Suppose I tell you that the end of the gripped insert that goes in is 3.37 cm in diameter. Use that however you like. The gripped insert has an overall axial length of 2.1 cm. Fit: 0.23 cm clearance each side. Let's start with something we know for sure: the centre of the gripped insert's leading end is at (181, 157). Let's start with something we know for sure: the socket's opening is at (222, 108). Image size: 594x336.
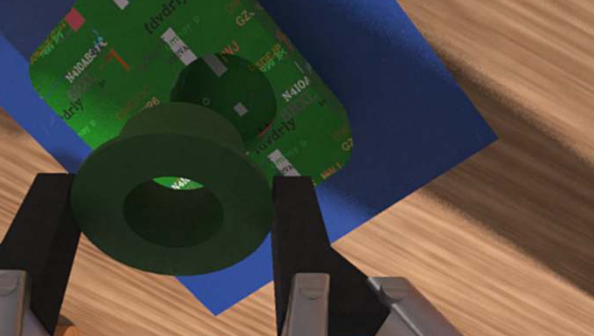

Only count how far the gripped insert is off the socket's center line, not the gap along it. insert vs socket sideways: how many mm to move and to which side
2.1 mm, right
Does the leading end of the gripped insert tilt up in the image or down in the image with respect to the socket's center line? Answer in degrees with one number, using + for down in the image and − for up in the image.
-17
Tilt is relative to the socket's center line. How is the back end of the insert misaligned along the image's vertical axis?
Tilted down
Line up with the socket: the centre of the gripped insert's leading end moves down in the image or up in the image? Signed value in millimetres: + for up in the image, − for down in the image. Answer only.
0.6
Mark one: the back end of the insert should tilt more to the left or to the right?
left
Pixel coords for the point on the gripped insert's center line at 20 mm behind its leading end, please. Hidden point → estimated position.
(173, 212)
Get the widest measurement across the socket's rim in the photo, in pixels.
109 px
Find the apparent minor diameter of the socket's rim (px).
103 px
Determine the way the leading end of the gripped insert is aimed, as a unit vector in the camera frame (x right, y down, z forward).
[0.00, -0.66, 0.76]
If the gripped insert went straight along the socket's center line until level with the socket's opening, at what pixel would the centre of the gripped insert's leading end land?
(216, 110)
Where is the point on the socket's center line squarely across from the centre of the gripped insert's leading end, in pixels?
(189, 155)
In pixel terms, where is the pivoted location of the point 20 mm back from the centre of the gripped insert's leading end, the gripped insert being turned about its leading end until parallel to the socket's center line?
(157, 190)
